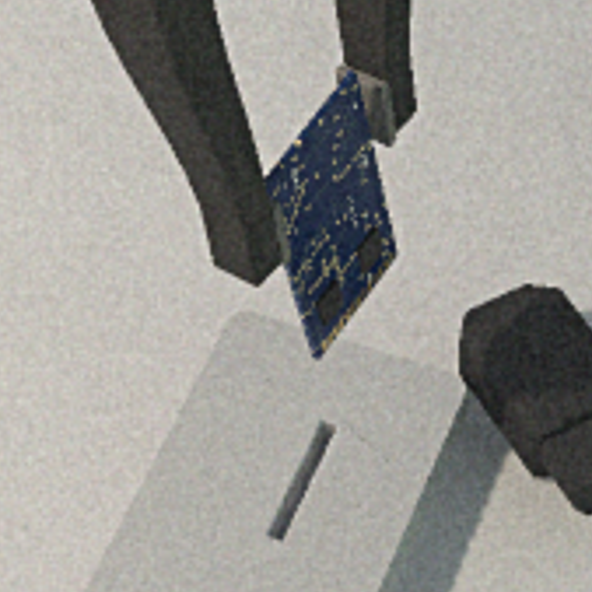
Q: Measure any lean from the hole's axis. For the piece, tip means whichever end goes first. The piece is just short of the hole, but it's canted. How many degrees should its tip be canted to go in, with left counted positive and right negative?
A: +6.3°
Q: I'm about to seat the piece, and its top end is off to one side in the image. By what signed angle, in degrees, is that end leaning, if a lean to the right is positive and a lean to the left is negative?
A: -6.3°
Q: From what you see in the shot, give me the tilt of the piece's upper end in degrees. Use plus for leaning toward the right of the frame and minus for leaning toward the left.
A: -6.3°
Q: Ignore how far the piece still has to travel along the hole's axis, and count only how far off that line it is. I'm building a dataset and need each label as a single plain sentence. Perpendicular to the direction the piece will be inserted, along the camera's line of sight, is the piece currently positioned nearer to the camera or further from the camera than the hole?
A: It is positioned further from the camera.
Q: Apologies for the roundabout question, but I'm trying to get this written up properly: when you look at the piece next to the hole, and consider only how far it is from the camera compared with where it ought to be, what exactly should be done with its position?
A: Move it closer to the camera
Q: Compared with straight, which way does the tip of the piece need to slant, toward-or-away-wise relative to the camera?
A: Toward the camera
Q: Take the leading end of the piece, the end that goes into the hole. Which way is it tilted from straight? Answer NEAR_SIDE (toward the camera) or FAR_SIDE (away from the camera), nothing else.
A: FAR_SIDE
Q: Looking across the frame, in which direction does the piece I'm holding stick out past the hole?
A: To the right.
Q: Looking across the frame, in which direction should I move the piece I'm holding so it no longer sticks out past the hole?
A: To the left.
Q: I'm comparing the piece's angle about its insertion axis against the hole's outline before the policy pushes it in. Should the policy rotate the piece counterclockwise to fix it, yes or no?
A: Yes.
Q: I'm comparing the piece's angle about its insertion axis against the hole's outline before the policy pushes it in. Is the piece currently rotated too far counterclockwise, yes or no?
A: No.
